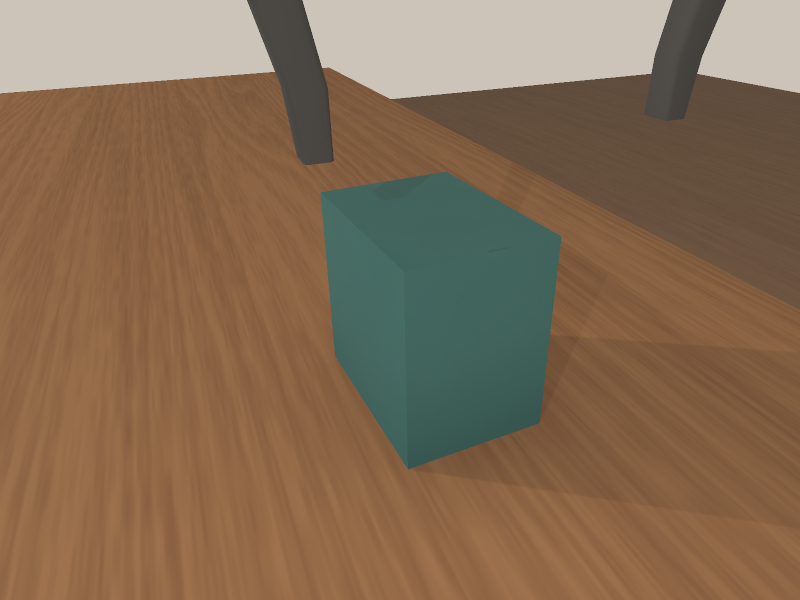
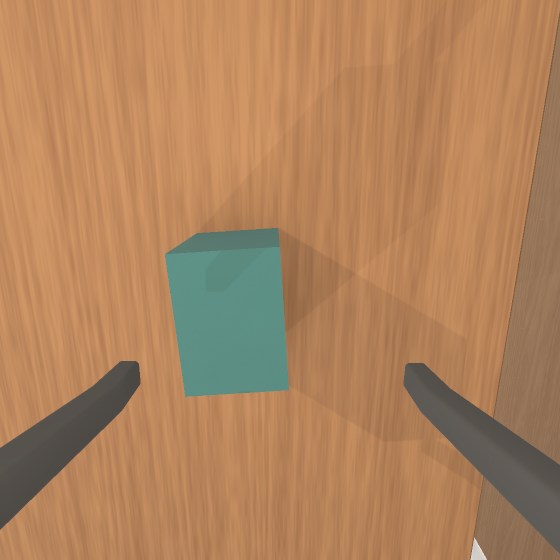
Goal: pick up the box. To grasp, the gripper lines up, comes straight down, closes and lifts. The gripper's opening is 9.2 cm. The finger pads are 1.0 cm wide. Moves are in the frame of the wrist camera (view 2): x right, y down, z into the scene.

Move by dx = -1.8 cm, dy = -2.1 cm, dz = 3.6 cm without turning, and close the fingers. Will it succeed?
Yes

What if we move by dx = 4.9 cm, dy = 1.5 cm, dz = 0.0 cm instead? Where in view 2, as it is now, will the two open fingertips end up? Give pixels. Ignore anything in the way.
(281, 417) and (544, 418)

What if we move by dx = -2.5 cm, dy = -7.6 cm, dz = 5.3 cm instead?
(129, 191) and (316, 194)

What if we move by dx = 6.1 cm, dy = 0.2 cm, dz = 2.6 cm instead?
(311, 362) and (530, 364)

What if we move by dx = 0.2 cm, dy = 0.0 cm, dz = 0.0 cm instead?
(146, 373) and (411, 375)
